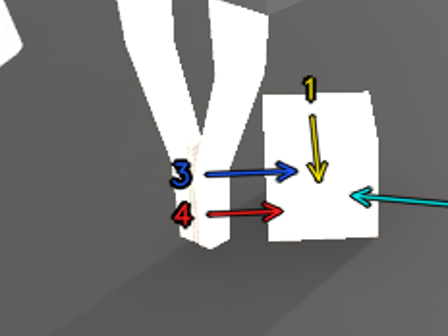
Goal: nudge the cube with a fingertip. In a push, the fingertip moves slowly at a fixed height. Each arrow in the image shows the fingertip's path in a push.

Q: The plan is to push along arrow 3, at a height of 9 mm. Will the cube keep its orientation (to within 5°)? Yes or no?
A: No
